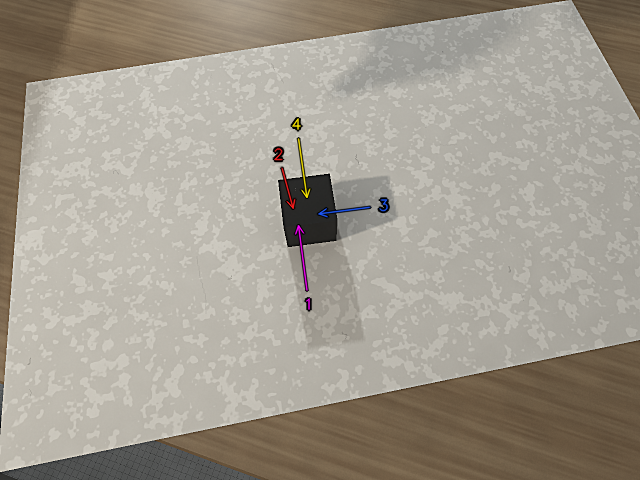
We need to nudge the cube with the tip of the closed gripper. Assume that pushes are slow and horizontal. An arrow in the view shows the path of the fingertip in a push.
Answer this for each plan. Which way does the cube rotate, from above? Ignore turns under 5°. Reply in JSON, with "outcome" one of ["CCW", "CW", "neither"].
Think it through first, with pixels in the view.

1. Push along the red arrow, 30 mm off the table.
Center of mass: (308, 211)
Path: (282, 168) to (293, 208)
Looking along the push, its line passes 11 mm right of the center of mass.
Pushing on the right turns it counterclockwise.
Answer: {"outcome": "CCW"}
